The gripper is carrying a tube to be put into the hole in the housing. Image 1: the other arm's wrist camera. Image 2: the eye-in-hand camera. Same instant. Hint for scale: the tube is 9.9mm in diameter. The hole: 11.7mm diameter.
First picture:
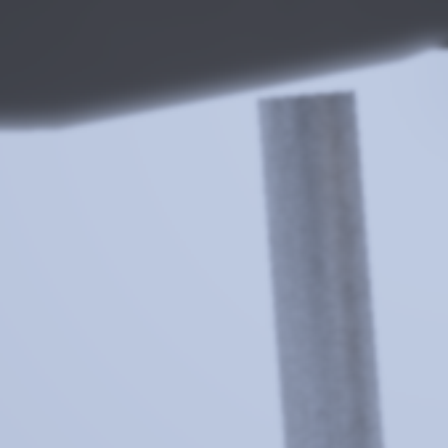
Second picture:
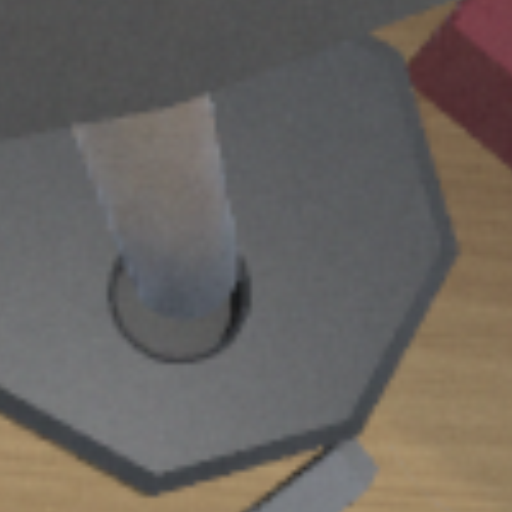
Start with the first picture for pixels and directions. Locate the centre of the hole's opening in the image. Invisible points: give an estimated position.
[292, 40]
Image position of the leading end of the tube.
[306, 94]
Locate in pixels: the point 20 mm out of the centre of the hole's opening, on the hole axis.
[280, 240]
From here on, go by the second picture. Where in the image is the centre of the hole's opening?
[180, 292]
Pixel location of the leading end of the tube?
[184, 265]
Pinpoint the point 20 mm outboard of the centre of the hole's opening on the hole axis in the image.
[191, 275]
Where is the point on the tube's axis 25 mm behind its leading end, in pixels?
[168, 210]
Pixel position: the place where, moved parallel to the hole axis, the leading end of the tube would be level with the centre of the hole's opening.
[181, 270]
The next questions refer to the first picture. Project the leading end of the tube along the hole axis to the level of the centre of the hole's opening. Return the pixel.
[309, 41]
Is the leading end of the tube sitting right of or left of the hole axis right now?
right
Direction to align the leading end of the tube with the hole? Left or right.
left
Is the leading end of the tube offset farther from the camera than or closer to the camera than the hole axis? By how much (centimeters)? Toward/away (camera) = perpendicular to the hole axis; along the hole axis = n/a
0.1 cm farther
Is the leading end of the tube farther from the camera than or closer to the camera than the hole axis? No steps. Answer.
farther
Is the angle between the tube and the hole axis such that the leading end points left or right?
left
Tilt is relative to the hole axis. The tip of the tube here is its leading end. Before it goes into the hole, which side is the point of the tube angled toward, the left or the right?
It's angled toward the left.
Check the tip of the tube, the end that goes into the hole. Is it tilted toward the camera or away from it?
Away from it
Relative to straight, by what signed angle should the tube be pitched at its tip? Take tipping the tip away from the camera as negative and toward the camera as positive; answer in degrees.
+2°
